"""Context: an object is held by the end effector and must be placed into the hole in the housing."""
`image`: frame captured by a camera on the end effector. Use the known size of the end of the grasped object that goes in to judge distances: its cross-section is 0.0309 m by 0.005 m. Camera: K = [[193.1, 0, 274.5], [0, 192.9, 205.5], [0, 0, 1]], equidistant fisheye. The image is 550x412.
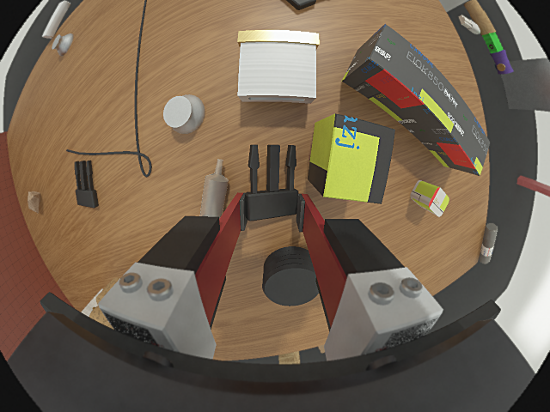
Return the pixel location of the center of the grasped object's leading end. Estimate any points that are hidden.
(273, 144)

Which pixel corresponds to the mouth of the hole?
(276, 98)

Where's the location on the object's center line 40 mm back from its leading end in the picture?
(272, 208)

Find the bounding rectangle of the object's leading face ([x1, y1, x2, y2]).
[250, 144, 295, 145]

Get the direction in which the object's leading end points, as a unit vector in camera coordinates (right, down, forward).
[0.02, -0.95, -0.32]

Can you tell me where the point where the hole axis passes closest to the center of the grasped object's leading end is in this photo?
(275, 144)

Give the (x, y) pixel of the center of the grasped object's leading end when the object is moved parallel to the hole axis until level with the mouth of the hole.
(274, 99)

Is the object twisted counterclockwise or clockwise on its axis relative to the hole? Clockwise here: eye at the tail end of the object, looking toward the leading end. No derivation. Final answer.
Clockwise

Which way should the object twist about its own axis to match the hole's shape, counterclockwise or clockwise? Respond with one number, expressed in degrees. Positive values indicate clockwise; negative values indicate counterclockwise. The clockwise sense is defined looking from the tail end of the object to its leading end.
-24

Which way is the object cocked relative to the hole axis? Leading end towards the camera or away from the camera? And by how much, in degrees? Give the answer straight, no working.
0 deg

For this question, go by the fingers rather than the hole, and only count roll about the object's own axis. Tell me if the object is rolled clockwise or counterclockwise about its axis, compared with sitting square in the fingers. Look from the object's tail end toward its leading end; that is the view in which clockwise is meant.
Clockwise

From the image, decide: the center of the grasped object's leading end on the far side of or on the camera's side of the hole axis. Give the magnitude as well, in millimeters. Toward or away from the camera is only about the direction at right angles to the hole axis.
Unclear from this view: somewhere between 6 mm to the camera's side and 5 mm to the far side. I'd look again from closer, or from another side.
